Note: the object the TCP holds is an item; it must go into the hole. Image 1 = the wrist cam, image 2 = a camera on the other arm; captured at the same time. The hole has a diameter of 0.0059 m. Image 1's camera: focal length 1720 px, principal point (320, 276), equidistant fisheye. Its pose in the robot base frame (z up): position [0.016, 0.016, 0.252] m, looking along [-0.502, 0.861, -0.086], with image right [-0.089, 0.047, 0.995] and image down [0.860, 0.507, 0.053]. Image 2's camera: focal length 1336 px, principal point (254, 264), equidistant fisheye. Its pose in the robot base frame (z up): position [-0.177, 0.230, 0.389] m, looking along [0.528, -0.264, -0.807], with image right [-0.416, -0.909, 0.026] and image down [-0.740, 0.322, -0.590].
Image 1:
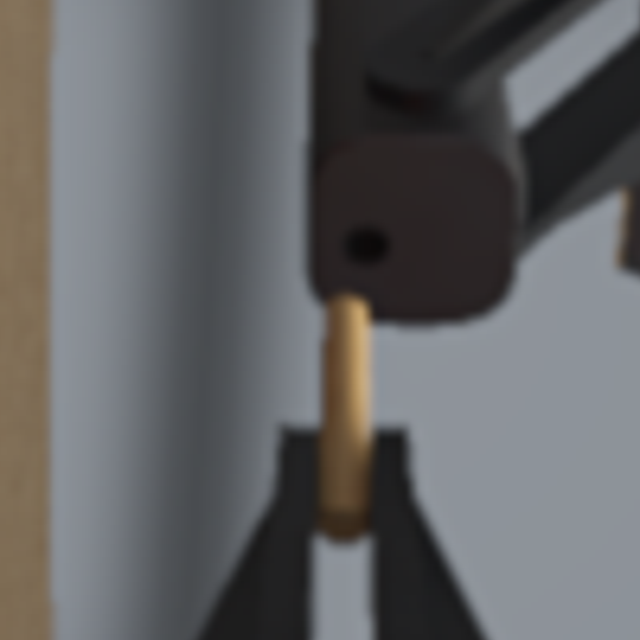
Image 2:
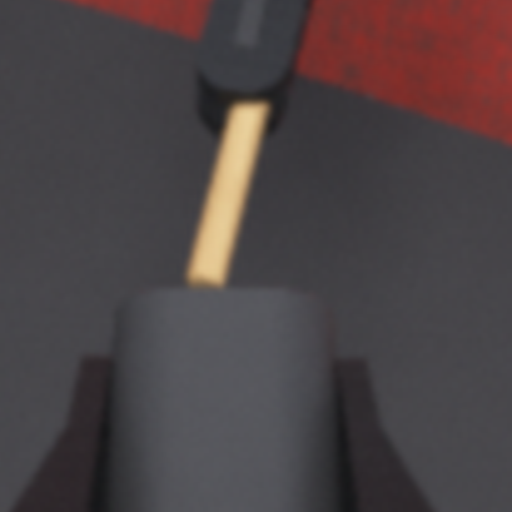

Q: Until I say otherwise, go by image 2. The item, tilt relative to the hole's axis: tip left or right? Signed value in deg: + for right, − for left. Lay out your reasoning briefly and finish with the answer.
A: Tip at (204, 285)
30 mm back along its center line: (247, 116)
If it were straight, that would be at (207, 112)
The difference has a component of 40.7 px right
At about 6.65 px/mm, that's 40.7 / 6.65 = 6.1 mm
Its rear end leans asin(6.1 / 30) = 12° that way, so its tip points left
So: -12
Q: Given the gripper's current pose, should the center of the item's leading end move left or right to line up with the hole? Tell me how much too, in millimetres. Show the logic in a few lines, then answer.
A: Tip at (204, 285), hole at (214, 353)
Gap along the axis ≈ 11.9 mm
Pushed straight in, it lands at (203, 362)
Its miss has a component of 11.8 px left
Scale that way ≈ 7.51 px/mm
Offset = 11.8 / 7.51 = 1.6 mm
So: Right, 1.6 mm
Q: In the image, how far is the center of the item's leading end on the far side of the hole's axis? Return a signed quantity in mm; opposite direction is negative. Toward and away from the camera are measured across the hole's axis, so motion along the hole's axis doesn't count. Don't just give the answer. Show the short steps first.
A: Image 2: tip at (204, 285), hole at (214, 353)
Image 1: tip at (344, 316), hole at (366, 245)
Let g be the gap along the axis, d the offset away from image 2's camera, and s the offset to the right in image 2
s ≈ -1.6 mm
In image 2 it looks 9.4 mm out along the axis: 0.89 g - 0.46 d = 9.4
In image 1 it looks -2.7 mm across the axis (right is positive): -1.0 d + 0.02 s = -2.7
Solving: g = 11.9 mm, d = 2.7 mm
So: +2.7
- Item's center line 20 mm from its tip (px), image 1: (344, 397)
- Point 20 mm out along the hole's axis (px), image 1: (368, 348)
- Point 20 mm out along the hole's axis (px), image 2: (216, 225)
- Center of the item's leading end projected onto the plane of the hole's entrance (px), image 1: (344, 256)
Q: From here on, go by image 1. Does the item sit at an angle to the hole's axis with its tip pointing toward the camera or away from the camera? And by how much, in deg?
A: Away, 12°
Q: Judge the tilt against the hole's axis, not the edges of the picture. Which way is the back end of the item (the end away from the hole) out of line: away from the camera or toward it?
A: Toward it
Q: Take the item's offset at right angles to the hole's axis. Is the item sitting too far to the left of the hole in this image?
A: Yes
